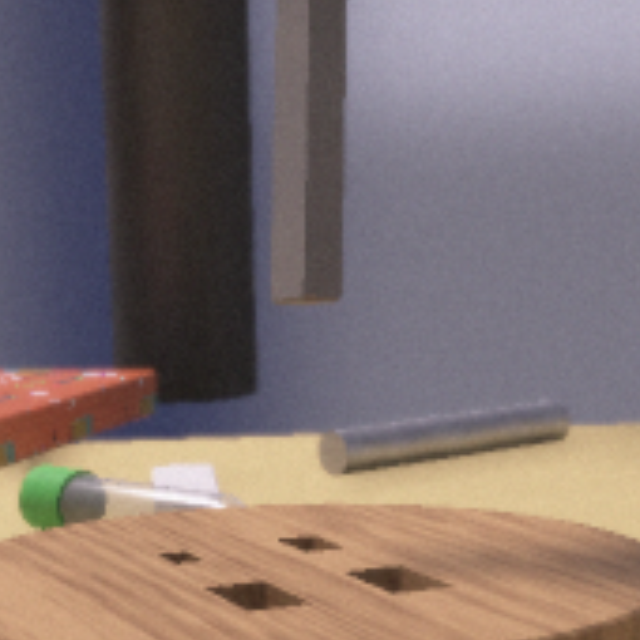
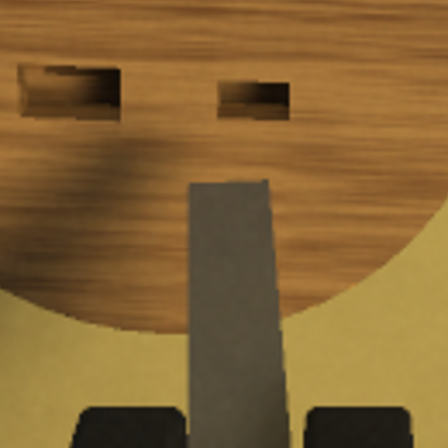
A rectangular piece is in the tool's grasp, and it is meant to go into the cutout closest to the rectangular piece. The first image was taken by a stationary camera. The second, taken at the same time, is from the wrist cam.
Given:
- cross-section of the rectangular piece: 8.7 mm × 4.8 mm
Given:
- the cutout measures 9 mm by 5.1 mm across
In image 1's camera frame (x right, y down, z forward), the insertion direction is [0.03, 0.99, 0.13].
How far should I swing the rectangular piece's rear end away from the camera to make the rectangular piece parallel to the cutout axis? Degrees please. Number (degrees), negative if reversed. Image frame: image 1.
-8
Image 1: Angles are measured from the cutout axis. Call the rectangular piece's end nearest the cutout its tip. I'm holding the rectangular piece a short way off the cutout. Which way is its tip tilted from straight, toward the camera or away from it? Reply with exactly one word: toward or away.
toward
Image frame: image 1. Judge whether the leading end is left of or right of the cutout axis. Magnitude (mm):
0 mm
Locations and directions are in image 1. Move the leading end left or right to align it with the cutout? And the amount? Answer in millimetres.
0 mm
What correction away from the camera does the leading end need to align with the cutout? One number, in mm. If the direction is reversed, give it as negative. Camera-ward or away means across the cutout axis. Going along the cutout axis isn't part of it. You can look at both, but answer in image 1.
1
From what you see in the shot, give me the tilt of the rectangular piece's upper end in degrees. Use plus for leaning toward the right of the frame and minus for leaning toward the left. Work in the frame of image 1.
3°
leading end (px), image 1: [305, 303]
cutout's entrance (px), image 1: [310, 543]
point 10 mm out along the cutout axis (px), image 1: [307, 459]
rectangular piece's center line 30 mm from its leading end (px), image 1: [310, 43]
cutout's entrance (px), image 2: [253, 100]
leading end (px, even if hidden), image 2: [229, 198]
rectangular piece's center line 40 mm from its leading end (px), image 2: [239, 436]
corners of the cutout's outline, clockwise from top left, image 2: [217, 80], [290, 83], [289, 121], [217, 118]
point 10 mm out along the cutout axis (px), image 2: [247, 132]
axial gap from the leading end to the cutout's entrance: 28 mm
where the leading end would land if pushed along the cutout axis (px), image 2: [248, 100]
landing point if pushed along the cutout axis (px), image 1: [312, 544]
